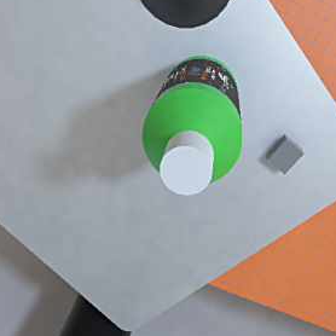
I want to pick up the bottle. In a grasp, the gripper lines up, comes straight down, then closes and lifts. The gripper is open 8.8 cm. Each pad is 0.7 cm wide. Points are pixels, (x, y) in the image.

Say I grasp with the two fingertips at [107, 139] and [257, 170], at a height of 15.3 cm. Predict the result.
It's held firmly, and lifts cleanly.
